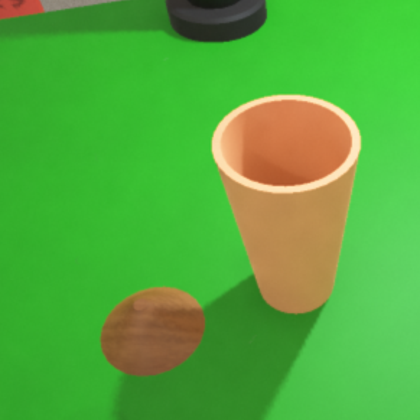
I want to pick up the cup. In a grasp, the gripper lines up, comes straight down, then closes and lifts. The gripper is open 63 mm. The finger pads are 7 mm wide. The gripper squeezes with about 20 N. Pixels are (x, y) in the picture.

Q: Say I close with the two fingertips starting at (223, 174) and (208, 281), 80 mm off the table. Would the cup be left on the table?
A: Yes
